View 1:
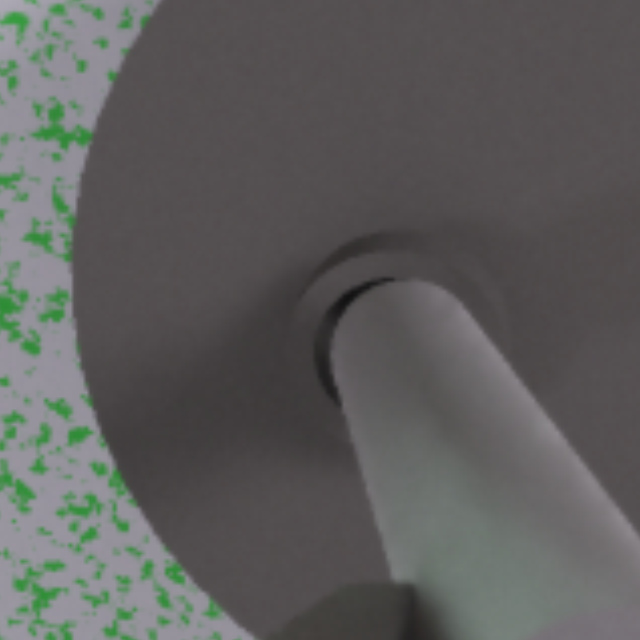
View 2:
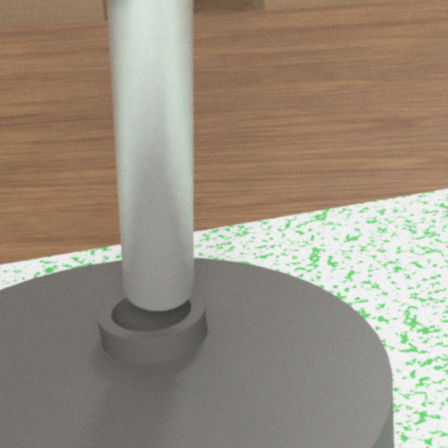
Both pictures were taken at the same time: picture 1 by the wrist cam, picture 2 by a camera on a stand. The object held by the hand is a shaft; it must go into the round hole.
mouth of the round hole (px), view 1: x=396, y=355
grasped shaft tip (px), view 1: x=405, y=352
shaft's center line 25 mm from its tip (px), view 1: x=434, y=411
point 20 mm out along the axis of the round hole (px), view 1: x=374, y=439
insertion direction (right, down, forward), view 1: [0.01, -0.28, 0.96]
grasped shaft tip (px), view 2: x=158, y=285
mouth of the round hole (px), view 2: x=151, y=310
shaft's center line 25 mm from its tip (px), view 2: x=156, y=197
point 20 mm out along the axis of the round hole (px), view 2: x=141, y=229
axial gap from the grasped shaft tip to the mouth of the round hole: 7.9 mm
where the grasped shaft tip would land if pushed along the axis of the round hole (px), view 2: x=162, y=317
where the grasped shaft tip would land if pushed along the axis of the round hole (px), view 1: x=412, y=322
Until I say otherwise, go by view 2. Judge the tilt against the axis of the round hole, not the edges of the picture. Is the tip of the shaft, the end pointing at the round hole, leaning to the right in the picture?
No
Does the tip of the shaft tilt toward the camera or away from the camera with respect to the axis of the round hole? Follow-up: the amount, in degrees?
away, 16 degrees
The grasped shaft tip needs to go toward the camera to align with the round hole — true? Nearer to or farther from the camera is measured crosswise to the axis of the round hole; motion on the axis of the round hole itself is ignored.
no
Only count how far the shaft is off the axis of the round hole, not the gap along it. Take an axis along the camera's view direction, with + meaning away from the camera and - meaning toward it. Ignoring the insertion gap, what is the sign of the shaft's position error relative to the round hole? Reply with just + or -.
-
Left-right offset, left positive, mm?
-2.3 mm
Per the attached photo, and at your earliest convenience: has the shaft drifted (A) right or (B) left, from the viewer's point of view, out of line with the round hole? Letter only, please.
A
